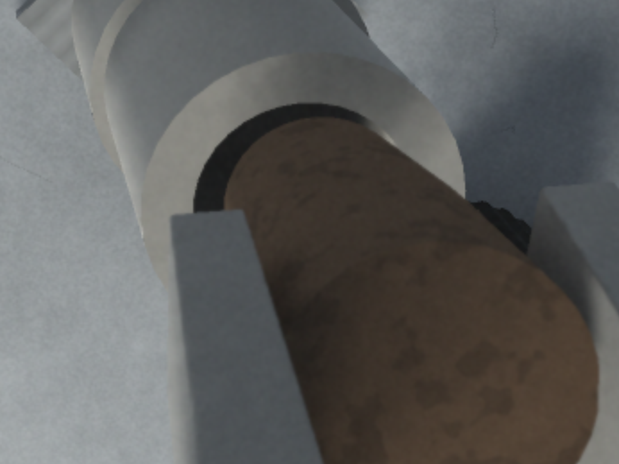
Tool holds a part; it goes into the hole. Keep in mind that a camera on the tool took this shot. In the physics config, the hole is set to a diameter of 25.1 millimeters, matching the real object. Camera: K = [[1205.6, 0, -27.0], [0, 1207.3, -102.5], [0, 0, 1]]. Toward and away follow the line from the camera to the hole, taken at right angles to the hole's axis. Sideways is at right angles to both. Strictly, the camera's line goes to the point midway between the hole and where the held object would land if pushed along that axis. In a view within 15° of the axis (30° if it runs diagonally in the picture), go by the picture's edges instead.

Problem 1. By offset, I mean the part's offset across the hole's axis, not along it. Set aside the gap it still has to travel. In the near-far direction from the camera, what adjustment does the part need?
Move it farther from the camera.

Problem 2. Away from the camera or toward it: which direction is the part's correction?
Away from the camera.

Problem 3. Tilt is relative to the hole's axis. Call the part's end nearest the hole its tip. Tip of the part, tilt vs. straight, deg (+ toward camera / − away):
-4°

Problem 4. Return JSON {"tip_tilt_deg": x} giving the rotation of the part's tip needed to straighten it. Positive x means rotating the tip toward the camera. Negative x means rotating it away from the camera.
{"tip_tilt_deg": 4}

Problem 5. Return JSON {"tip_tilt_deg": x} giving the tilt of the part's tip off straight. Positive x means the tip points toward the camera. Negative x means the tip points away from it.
{"tip_tilt_deg": -4}
